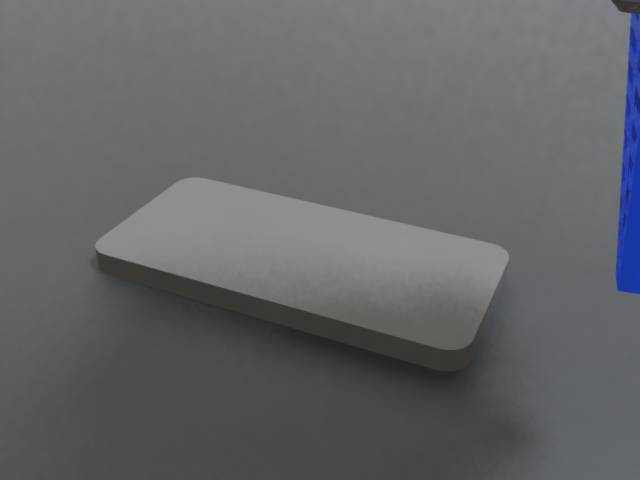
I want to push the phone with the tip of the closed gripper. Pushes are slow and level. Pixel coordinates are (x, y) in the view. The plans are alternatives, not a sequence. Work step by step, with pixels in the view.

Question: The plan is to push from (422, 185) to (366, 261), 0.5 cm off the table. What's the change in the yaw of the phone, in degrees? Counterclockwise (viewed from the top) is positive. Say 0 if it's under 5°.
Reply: Center of mass: (301, 258)
Looking along the push, its line passes 2.5 cm left of the center of mass.
Pushing on the left turns it clockwise.
Answer: -17

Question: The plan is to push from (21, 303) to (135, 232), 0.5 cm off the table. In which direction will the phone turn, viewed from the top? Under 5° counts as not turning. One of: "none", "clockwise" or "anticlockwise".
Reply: Center of mass: (301, 258)
Looking along the push, its line passes 7.2 cm left of the center of mass.
Pushing on the left turns it clockwise.
Answer: clockwise

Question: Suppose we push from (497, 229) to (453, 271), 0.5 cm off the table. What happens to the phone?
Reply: Center of mass: (301, 258)
Looking along the push, its line passes 5.5 cm left of the center of mass.
Pushing on the left turns it clockwise.
Answer: It slides, and turns clockwise by about 15° (seen from above).
